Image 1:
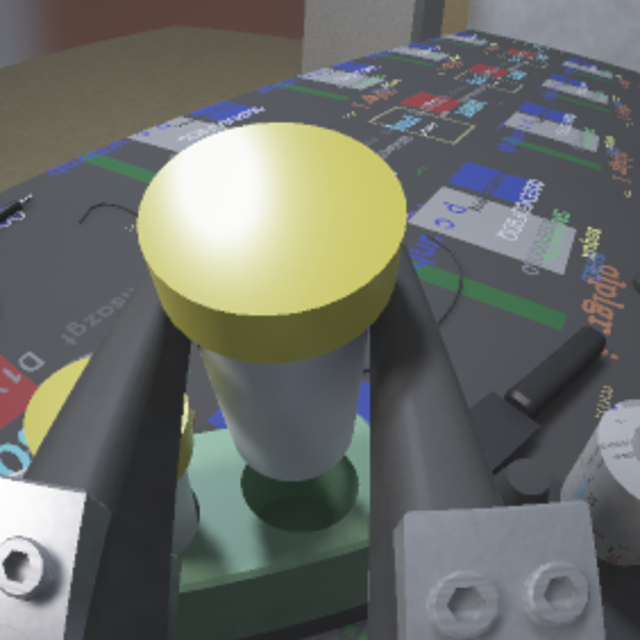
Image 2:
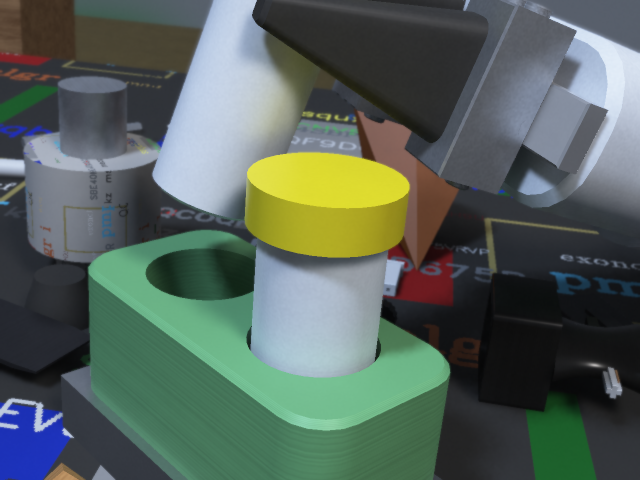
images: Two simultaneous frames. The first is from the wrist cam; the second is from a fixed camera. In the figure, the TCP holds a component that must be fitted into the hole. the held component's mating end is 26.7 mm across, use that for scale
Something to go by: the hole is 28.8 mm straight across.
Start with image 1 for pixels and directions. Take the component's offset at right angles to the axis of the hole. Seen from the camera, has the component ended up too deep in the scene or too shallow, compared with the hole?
Too deep
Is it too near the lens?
No
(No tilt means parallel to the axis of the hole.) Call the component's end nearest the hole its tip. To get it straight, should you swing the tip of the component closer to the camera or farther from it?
closer
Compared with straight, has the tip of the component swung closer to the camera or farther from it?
farther
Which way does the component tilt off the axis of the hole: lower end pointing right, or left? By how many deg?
3 deg right
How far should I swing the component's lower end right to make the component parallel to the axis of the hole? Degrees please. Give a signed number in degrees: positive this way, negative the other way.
-3
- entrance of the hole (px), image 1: (300, 482)
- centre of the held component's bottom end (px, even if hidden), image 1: (292, 424)
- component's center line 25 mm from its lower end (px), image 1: (286, 370)
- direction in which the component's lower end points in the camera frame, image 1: [-0.02, 0.63, 0.77]
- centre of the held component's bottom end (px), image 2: (207, 196)
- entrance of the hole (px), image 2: (206, 272)
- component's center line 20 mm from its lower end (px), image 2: (237, 116)
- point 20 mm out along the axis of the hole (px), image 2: (208, 195)
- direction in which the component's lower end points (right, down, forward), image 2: [-0.37, 0.88, 0.30]
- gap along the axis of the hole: 20.8 mm
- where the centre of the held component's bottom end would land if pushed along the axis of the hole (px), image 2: (204, 277)
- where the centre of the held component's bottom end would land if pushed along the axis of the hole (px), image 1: (290, 478)
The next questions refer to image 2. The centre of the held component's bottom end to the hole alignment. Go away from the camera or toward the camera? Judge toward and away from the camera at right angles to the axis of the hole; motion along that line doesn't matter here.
away
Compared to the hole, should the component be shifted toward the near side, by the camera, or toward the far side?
Toward the far side, 2.5 mm.
